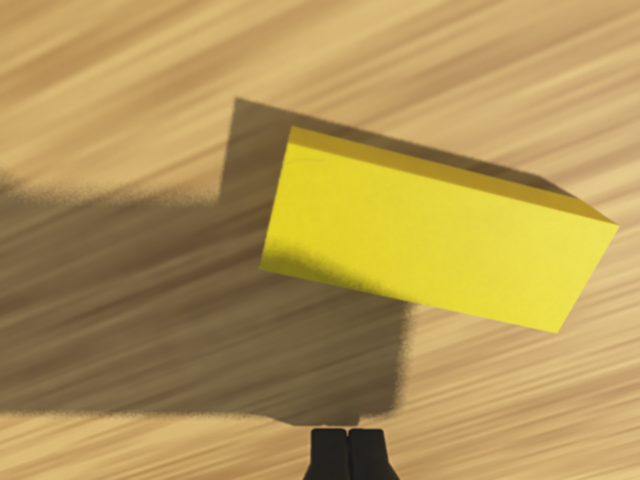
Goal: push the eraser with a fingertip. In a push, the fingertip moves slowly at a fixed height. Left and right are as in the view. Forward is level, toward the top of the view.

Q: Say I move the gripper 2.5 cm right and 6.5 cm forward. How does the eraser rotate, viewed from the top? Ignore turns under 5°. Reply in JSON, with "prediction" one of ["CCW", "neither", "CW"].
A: {"prediction": "CCW"}

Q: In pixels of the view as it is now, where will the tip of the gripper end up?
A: (494, 185)

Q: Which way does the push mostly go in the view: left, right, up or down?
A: up

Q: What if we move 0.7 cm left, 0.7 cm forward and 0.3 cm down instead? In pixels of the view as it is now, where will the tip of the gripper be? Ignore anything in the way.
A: (316, 408)
